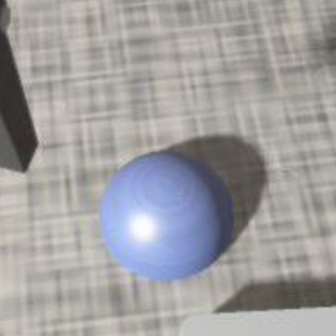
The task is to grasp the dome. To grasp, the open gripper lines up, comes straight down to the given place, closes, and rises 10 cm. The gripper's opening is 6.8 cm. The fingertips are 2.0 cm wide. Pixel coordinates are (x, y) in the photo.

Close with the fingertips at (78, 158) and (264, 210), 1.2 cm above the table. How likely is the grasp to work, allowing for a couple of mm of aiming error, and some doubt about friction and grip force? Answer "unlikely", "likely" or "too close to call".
too close to call
